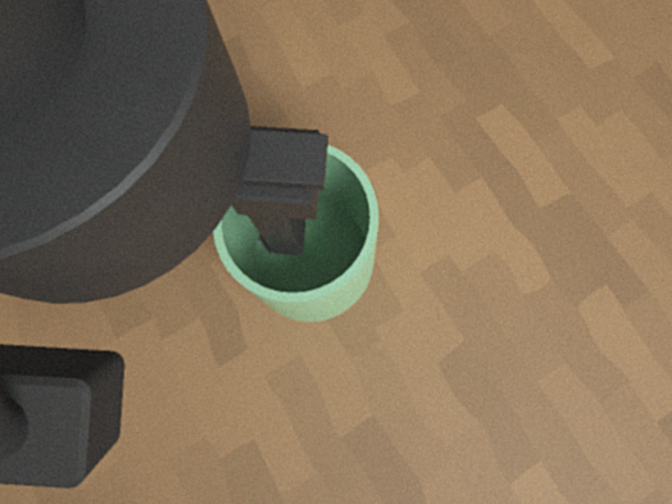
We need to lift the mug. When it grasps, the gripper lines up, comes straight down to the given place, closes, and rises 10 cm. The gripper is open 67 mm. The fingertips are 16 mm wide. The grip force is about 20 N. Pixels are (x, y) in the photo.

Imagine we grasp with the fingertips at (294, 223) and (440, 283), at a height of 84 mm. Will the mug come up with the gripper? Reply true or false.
true
